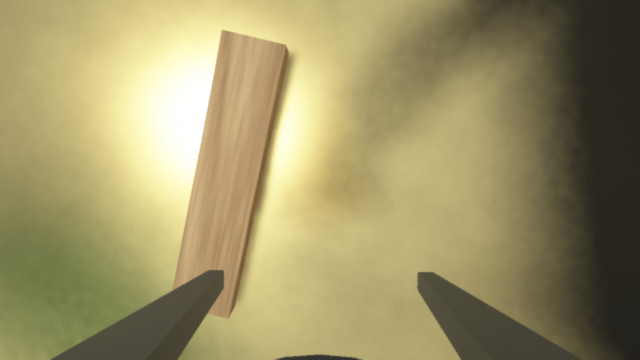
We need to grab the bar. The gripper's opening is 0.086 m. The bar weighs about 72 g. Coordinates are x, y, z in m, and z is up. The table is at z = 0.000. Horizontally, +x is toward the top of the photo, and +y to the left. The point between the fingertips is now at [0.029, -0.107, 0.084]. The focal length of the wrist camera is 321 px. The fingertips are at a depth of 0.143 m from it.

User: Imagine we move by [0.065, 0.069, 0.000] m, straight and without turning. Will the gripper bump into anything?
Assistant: No.

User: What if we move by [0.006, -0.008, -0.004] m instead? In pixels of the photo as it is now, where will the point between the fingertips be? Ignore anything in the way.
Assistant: [338, 263]

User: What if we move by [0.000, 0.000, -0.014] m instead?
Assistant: [320, 267]

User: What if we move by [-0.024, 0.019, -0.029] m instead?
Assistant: [284, 298]

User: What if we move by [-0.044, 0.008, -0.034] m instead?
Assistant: [306, 328]

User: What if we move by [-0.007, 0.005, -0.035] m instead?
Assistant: [312, 264]

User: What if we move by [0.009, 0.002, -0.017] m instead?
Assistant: [316, 247]

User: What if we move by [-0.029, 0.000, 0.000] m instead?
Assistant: [320, 339]
